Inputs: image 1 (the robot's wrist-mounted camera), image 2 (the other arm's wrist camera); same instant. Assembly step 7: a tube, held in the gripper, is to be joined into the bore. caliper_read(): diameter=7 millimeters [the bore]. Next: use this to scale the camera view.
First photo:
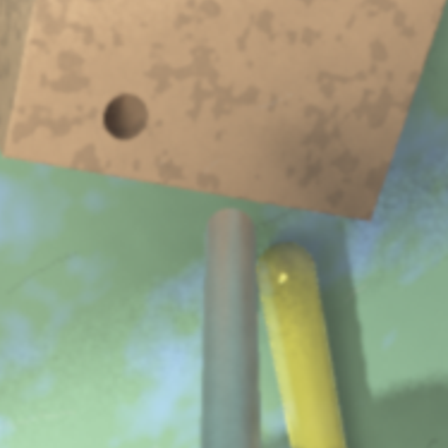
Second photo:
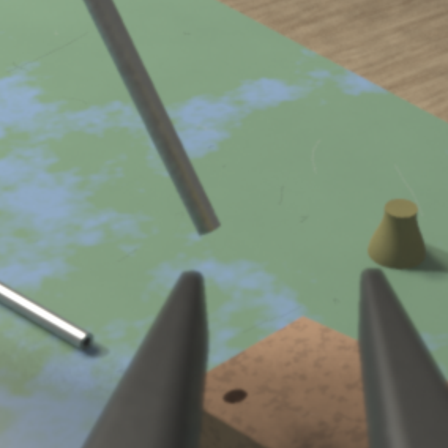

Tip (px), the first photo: [230, 232]
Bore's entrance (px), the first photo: [125, 117]
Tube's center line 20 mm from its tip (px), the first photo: [230, 309]
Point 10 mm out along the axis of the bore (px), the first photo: [143, 141]
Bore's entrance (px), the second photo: [235, 396]
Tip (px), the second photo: [209, 229]
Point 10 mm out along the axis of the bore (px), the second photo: [229, 366]
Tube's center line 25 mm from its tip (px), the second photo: [165, 138]
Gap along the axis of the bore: 50 mm
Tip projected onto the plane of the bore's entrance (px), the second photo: [241, 390]
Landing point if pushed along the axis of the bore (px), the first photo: [125, 95]
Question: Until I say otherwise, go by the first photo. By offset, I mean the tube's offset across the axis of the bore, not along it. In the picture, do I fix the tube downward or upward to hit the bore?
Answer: Fix it downward in the picture.
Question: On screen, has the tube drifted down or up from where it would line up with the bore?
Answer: Up
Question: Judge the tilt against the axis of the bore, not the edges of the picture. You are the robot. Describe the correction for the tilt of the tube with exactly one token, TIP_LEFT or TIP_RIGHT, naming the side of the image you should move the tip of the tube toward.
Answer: TIP_LEFT
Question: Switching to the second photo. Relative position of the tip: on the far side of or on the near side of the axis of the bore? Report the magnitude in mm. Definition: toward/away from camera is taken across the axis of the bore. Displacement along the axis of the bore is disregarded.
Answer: 2 mm to the far side
